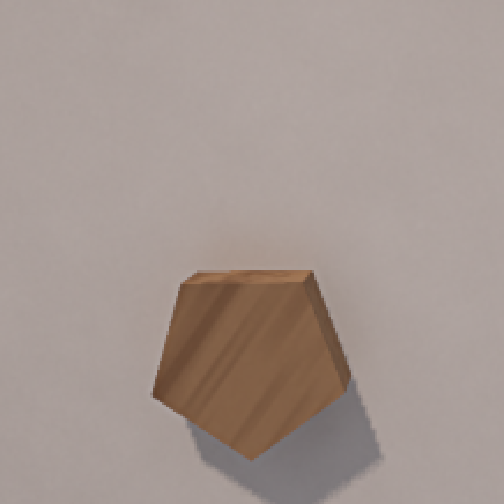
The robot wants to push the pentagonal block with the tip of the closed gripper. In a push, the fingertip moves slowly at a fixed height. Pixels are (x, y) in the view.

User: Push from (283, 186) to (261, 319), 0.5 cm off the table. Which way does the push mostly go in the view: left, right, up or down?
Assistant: down

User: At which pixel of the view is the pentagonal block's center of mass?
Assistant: (252, 355)

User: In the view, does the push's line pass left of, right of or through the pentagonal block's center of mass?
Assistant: Through it

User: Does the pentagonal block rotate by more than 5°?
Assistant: No
